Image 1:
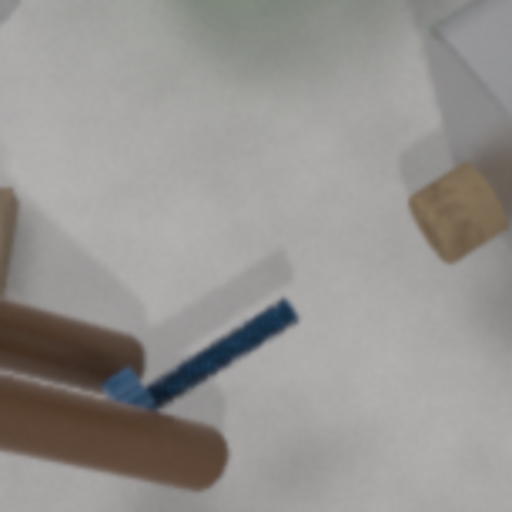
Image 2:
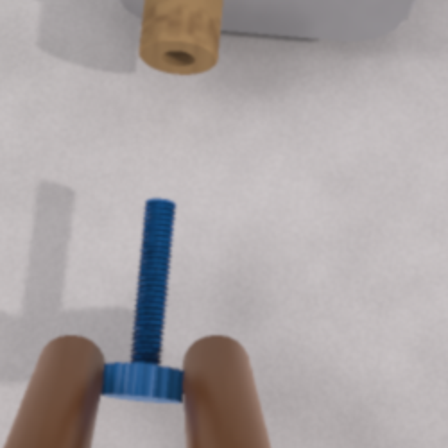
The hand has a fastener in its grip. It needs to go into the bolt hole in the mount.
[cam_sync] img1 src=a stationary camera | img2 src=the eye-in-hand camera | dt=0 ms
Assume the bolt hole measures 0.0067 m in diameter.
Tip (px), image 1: (292, 309)
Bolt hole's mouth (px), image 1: (429, 231)
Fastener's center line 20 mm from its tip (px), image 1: (198, 368)
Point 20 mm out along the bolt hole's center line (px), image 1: (339, 288)
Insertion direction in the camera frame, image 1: [0.79, -0.49, 0.37]
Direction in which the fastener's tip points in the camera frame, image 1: [0.79, -0.49, 0.37]
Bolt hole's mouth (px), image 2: (178, 58)
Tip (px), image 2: (160, 202)
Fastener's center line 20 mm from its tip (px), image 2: (150, 309)
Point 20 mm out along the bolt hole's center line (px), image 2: (168, 156)
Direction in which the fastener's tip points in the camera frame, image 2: [0.09, -0.97, 0.21]
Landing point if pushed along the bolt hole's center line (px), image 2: (175, 53)
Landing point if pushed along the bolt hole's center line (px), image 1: (426, 223)

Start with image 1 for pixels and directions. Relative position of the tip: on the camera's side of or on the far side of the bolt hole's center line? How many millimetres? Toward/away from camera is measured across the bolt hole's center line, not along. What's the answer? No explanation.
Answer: 1.6 mm to the camera's side

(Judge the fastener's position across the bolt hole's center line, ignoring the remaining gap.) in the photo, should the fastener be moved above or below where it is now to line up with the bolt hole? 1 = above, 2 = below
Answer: 2

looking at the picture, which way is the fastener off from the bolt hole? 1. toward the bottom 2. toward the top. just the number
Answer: 2

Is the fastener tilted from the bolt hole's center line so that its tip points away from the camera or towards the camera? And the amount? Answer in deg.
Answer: 0°
